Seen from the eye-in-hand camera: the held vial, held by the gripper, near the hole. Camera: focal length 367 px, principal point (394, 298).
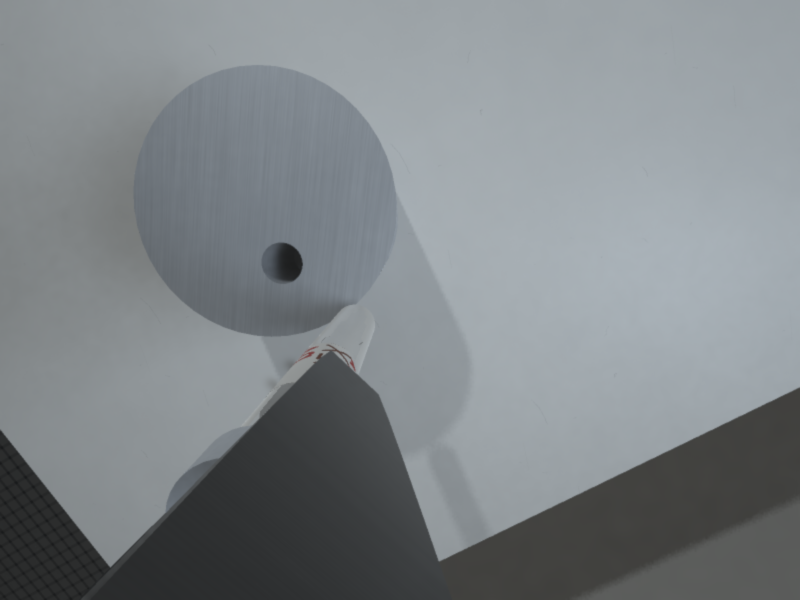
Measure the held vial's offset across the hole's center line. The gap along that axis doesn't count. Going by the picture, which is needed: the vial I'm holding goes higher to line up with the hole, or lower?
higher
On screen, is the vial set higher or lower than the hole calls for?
lower
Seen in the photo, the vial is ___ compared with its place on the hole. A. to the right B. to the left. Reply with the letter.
A
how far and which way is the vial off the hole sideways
33 mm right
